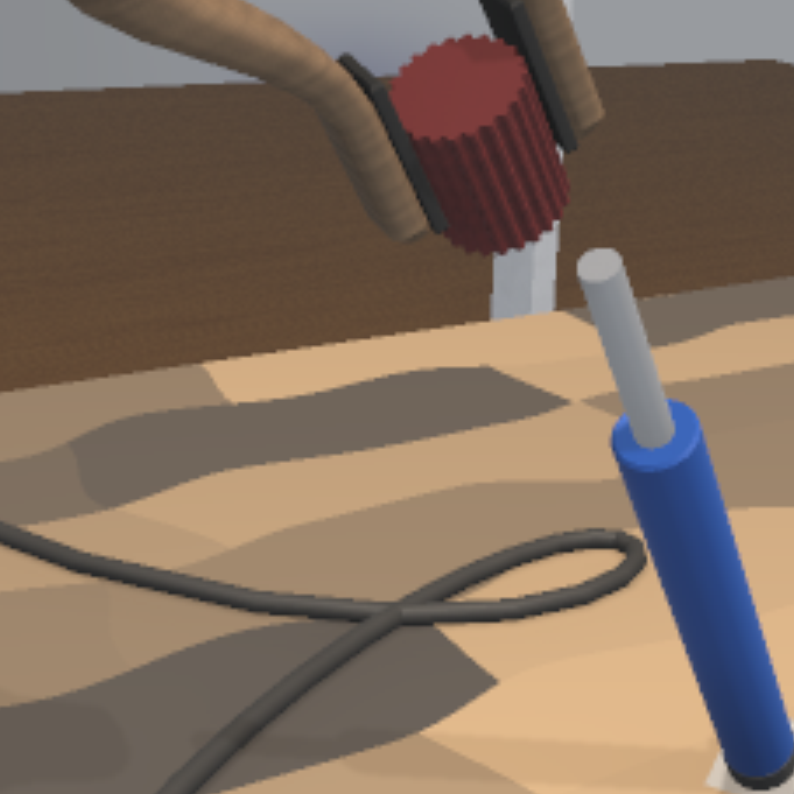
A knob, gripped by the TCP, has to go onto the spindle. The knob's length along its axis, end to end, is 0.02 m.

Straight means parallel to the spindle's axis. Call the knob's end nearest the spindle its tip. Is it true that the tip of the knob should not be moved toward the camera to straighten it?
No

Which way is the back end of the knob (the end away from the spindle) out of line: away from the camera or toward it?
Toward it
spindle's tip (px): (598, 264)
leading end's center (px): (504, 203)
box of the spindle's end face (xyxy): [576, 247, 621, 282]
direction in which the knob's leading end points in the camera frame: [0.23, 0.55, 0.80]
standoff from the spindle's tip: 16.1 mm
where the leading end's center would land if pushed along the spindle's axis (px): (537, 292)
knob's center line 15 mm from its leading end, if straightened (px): (469, 110)
